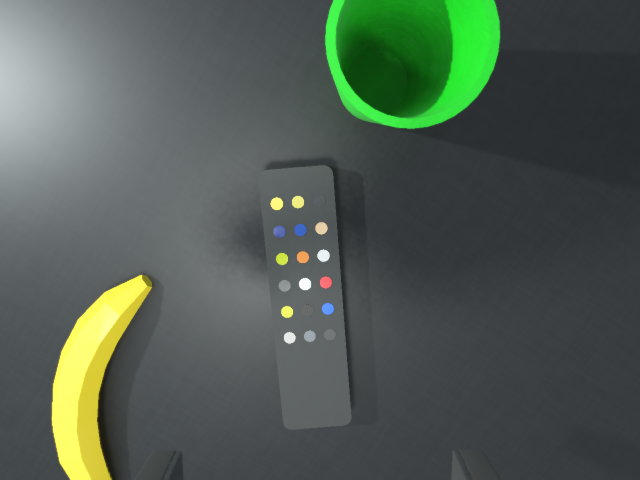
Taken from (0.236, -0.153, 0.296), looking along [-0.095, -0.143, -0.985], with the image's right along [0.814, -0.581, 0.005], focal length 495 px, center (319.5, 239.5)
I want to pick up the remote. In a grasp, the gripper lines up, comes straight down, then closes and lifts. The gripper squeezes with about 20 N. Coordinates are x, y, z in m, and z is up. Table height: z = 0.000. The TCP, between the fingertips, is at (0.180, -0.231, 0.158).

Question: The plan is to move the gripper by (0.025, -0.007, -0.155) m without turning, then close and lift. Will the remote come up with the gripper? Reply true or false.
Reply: false

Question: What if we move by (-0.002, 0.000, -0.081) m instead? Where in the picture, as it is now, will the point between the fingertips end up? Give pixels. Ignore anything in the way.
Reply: (313, 363)

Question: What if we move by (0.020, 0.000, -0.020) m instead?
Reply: (364, 402)

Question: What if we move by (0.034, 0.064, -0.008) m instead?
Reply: (285, 236)

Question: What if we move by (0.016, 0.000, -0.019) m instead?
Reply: (356, 409)

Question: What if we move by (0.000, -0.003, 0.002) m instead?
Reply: (323, 479)

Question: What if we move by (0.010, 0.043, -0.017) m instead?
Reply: (267, 323)
